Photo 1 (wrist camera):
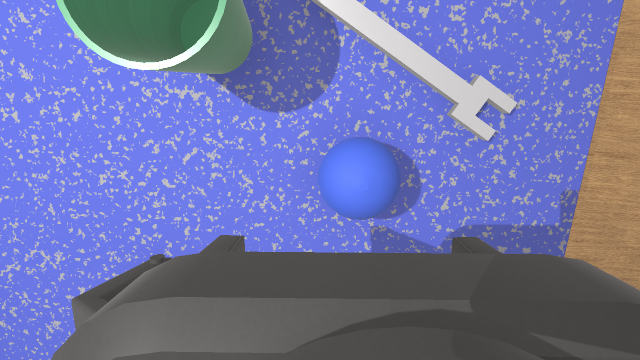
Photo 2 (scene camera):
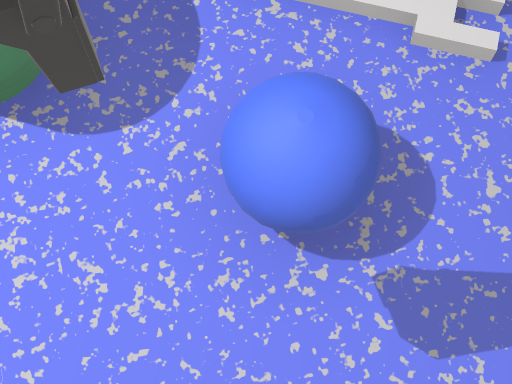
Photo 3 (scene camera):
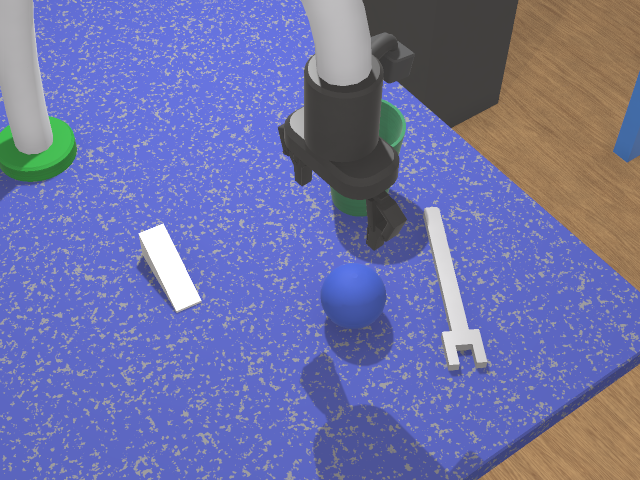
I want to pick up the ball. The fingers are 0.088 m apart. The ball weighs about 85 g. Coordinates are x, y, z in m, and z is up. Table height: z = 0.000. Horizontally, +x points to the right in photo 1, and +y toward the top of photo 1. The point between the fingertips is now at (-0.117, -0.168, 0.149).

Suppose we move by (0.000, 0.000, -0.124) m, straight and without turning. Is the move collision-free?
No

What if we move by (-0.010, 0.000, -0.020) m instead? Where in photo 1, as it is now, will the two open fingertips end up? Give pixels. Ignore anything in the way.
(236, 231) and (415, 233)

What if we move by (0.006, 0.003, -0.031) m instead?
(270, 220) and (439, 221)

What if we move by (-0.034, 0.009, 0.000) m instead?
(165, 228) and (372, 229)

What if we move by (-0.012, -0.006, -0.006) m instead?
(222, 256) and (418, 258)

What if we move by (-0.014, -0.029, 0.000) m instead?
(216, 309) and (413, 311)

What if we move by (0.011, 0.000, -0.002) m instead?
(271, 246) and (475, 248)

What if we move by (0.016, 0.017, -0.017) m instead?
(286, 200) and (474, 201)
